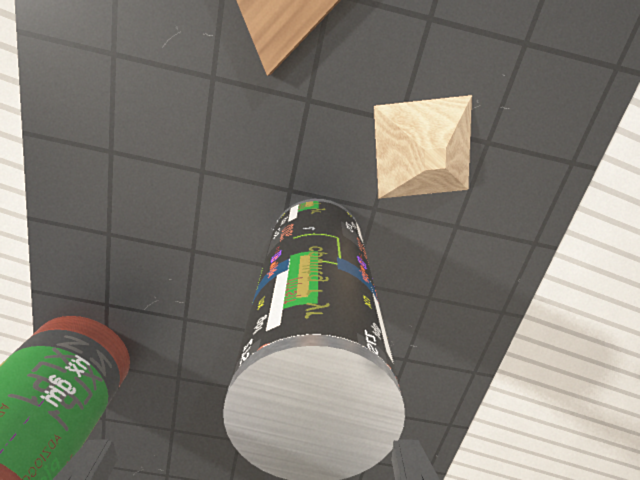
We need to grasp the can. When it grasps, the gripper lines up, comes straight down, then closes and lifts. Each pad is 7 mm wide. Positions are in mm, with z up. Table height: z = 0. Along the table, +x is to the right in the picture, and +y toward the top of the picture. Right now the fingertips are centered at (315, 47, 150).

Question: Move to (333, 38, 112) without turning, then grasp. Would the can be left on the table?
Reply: No

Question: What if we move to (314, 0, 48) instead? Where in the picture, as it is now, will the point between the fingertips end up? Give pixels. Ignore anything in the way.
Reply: (285, 346)

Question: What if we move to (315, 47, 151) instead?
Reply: (253, 451)

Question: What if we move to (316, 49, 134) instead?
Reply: (263, 395)

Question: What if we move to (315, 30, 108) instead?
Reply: (274, 384)
